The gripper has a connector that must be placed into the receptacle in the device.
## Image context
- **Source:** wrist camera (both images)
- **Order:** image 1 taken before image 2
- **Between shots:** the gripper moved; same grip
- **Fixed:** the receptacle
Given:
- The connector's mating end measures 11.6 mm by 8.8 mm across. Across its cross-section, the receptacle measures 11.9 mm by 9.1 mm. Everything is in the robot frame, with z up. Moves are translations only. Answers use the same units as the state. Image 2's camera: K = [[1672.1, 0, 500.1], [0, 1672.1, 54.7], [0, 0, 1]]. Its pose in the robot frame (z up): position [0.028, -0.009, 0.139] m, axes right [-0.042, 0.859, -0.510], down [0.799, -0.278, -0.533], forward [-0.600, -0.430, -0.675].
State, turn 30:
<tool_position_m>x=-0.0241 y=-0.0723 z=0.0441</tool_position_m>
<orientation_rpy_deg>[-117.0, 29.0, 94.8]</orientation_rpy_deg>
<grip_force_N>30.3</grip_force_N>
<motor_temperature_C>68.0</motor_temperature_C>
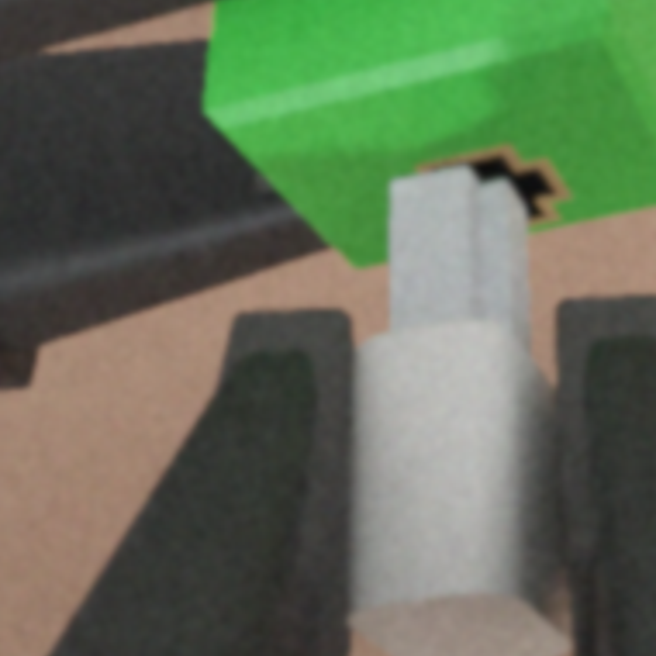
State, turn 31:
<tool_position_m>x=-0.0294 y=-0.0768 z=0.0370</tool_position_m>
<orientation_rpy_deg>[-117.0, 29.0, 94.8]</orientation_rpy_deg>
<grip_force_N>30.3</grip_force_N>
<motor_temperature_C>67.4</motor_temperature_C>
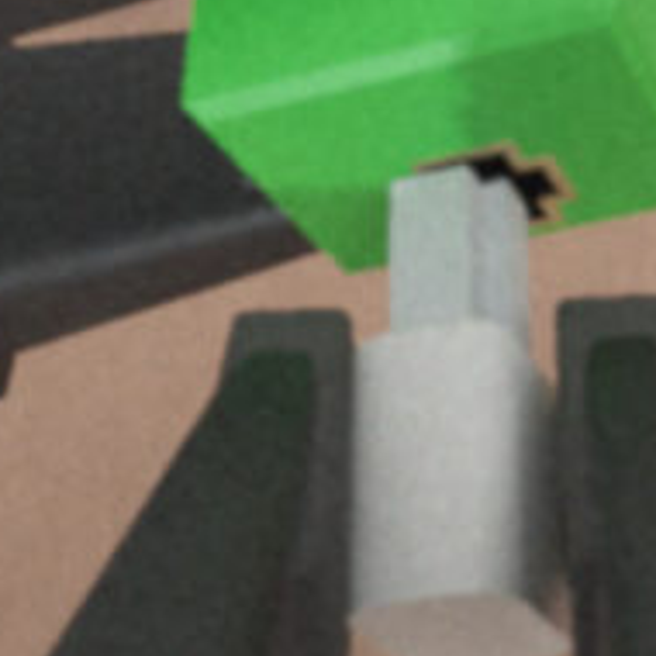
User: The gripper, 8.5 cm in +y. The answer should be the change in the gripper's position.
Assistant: x=0.0000 y=0.0850 z=0.0000
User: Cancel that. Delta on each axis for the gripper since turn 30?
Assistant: x=-0.0053 y=-0.0045 z=-0.0071
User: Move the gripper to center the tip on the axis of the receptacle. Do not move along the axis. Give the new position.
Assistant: x=-0.0296 y=-0.0737 z=0.0363
